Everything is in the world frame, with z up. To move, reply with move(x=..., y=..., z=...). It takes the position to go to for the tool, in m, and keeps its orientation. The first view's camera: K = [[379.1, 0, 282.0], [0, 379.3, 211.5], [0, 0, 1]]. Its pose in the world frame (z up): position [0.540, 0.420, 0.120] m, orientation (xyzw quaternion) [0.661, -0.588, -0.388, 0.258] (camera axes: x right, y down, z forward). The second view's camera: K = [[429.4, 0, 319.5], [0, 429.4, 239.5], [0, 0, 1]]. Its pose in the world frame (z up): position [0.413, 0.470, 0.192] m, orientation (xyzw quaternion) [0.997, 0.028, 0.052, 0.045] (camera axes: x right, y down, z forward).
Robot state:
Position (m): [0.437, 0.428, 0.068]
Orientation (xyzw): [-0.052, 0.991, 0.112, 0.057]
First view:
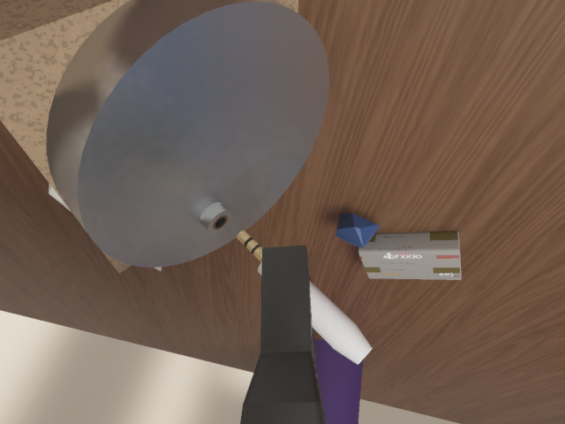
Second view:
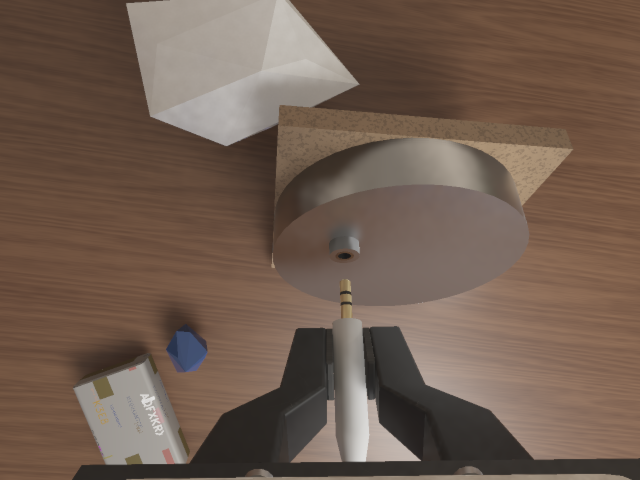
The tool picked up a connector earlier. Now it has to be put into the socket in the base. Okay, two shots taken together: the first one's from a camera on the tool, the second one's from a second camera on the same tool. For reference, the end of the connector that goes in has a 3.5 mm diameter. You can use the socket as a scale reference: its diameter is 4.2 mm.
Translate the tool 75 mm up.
move(x=0.437, y=0.428, z=0.143)
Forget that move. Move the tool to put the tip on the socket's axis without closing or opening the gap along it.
move(x=0.437, y=0.429, z=0.070)
